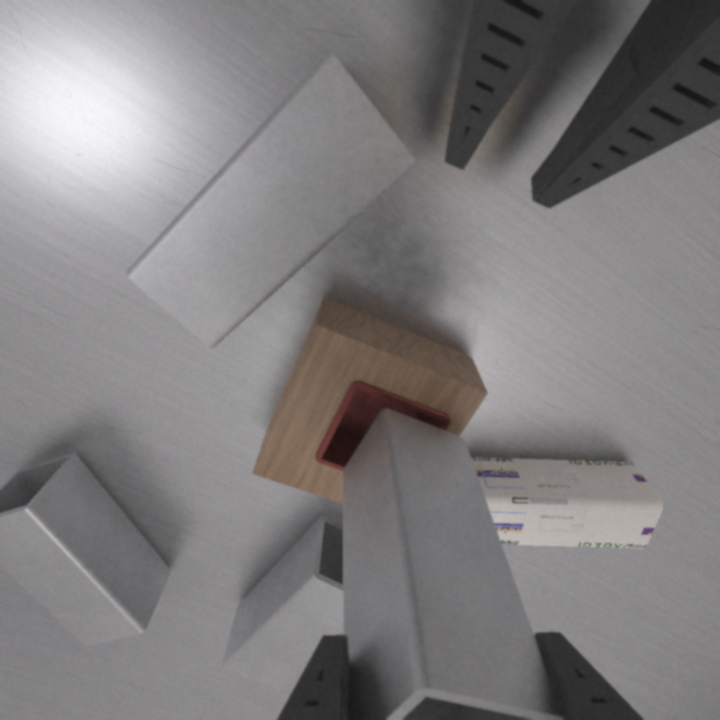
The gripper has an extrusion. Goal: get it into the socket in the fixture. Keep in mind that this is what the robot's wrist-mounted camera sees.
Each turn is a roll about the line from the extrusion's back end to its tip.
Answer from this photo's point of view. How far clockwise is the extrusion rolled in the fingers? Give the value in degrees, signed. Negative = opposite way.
28.7
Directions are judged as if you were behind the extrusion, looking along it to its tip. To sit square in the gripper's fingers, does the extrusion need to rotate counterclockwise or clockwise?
counterclockwise
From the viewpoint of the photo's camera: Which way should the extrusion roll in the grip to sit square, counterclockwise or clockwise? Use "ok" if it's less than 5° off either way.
counterclockwise
